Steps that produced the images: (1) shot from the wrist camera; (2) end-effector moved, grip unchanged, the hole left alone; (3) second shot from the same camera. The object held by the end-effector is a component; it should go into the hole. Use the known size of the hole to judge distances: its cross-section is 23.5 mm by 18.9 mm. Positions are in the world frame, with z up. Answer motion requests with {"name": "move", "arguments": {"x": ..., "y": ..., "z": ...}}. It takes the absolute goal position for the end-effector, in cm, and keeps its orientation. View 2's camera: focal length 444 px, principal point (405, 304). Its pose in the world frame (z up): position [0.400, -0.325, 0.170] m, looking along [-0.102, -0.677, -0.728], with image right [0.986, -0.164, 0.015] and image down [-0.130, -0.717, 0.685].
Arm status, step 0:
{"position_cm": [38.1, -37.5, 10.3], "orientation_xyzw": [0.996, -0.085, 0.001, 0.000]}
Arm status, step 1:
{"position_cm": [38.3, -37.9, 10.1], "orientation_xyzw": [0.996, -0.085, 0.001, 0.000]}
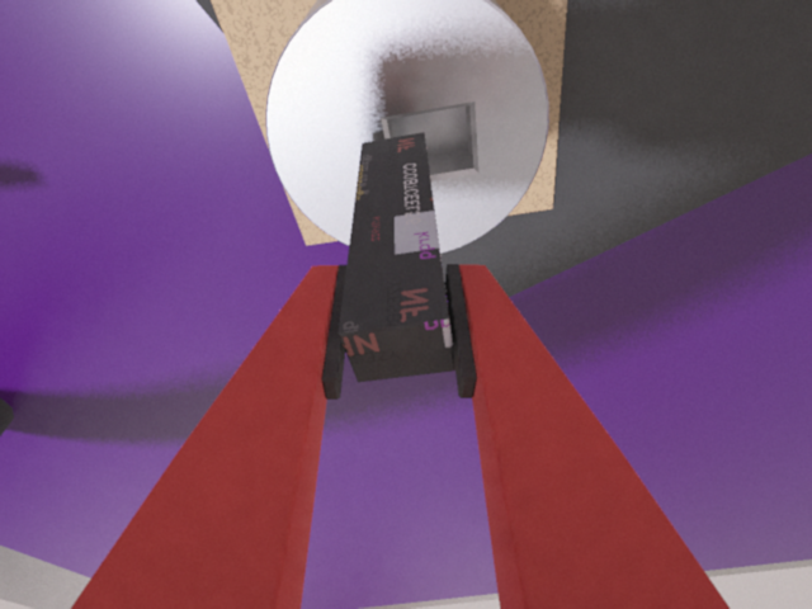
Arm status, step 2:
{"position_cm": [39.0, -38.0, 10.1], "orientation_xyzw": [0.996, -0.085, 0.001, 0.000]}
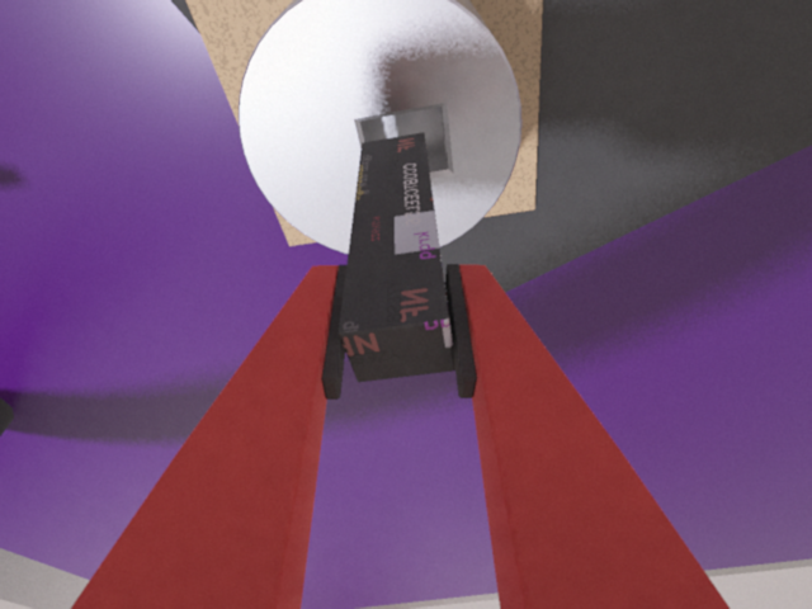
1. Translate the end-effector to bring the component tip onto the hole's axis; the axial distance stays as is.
{"name": "move", "arguments": {"x": 39.3, "y": -38.0, "z": 10.1}}

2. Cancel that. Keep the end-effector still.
{"name": "move", "arguments": {"x": 39.0, "y": -38.0, "z": 10.1}}
